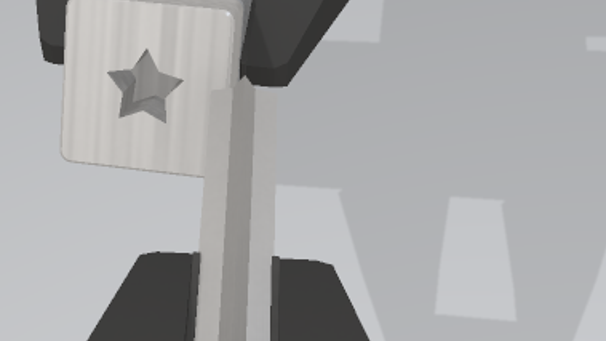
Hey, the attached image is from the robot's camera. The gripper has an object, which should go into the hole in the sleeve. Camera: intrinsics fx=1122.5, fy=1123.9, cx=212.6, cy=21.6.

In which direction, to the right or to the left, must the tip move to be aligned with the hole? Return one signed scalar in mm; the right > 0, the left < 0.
-12.9
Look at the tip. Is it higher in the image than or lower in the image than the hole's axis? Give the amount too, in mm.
0.1 mm lower
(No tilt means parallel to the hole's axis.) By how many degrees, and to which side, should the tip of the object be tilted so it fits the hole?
4° to the right
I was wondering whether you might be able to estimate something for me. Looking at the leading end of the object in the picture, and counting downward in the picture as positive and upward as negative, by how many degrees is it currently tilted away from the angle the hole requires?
-32°
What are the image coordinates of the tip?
(243, 99)
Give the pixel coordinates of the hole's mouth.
(144, 88)
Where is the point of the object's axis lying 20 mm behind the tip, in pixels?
(237, 234)
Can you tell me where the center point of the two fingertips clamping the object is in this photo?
(235, 266)
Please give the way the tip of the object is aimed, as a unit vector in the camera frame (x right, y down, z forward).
[0.05, -0.68, 0.74]
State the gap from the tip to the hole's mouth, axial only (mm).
3.2
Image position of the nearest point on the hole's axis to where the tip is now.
(138, 94)
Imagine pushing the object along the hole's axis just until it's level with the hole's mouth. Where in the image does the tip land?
(246, 92)
